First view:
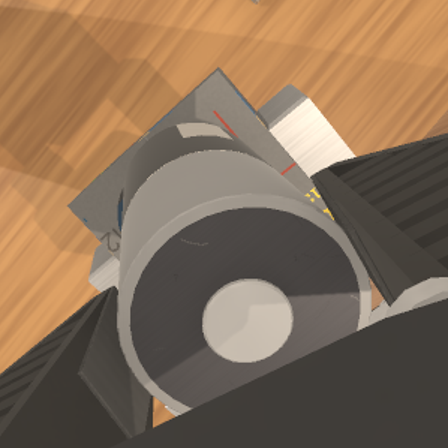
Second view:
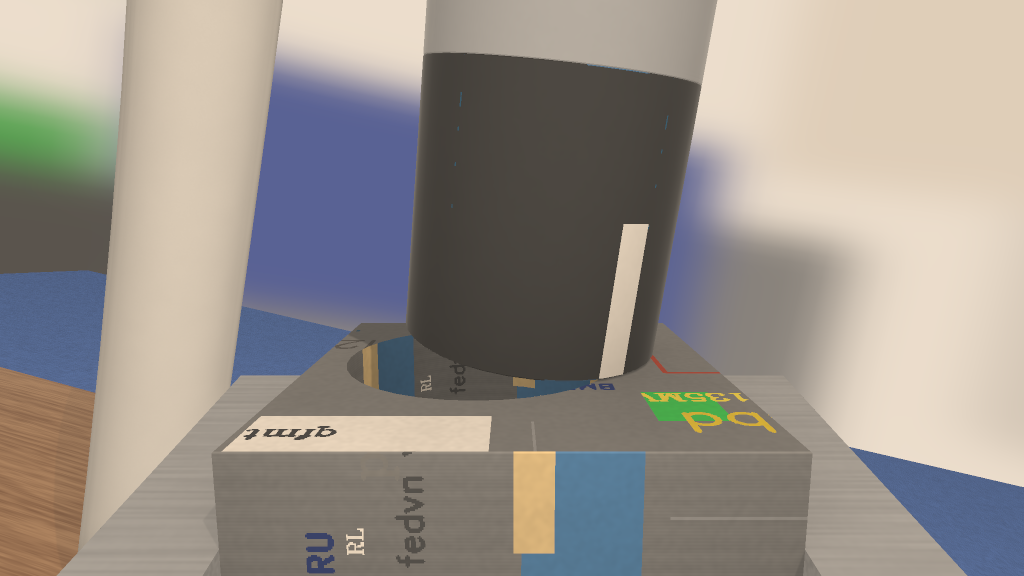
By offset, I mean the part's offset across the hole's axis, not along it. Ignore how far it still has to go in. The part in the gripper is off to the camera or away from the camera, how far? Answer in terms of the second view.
Away from the camera, 3.8 mm.

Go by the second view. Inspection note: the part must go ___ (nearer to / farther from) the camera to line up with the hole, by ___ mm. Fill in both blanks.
Nearer to, 3.8 mm

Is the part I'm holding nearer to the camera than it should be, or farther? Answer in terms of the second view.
It's farther than it should be.

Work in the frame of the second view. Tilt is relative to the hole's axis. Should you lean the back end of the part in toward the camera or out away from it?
away

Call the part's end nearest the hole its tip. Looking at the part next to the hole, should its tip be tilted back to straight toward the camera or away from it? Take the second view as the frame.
Its tip should be tilted back toward the camera.

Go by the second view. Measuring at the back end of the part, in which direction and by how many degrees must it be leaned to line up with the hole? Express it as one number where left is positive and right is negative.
+6°

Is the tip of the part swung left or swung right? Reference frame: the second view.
It's swung left.

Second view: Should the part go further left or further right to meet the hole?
left
